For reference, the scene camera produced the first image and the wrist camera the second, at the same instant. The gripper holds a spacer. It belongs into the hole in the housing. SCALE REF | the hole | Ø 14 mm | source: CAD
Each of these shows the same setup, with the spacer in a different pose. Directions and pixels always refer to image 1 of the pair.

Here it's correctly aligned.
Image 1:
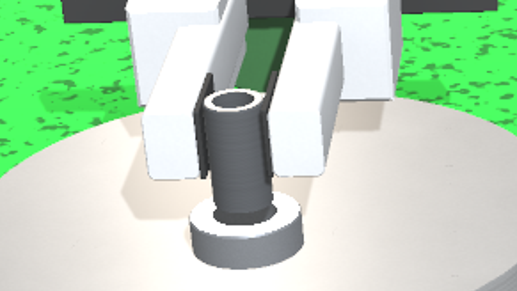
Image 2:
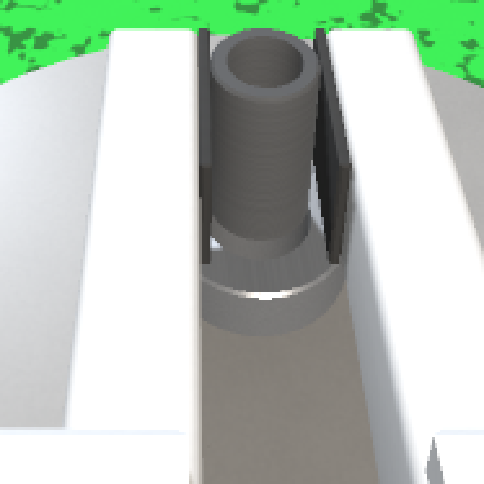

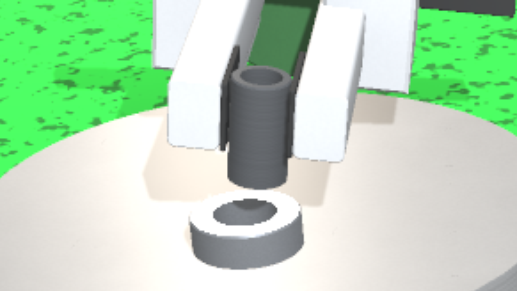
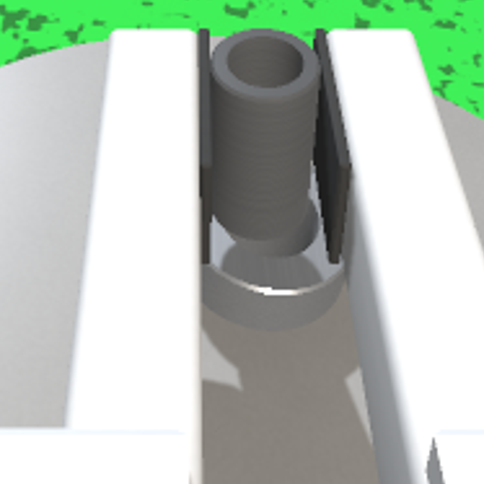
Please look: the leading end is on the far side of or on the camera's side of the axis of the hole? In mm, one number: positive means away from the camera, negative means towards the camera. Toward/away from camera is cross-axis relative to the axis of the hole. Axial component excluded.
3

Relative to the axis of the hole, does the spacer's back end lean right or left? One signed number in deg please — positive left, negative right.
-7.6

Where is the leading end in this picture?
[257, 176]

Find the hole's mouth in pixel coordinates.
[245, 212]

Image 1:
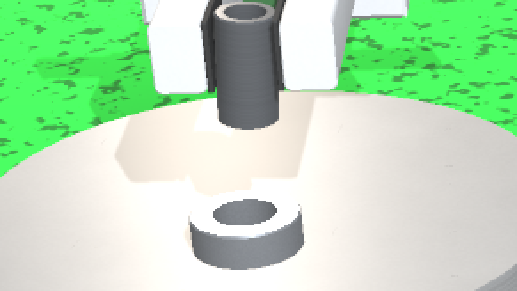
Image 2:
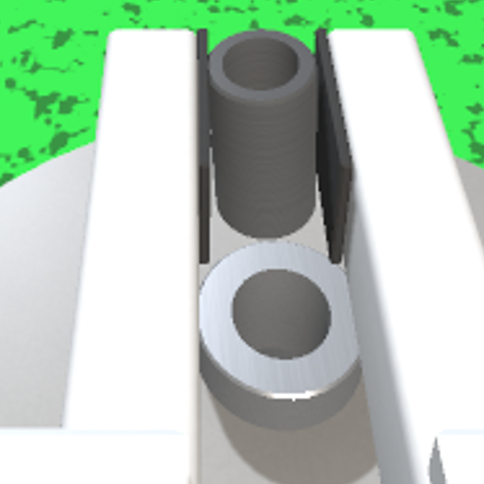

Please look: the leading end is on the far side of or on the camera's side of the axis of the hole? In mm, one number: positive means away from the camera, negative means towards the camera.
-1

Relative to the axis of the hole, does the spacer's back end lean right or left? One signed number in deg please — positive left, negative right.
-3.9

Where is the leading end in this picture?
[248, 117]

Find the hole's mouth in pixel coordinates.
[245, 212]
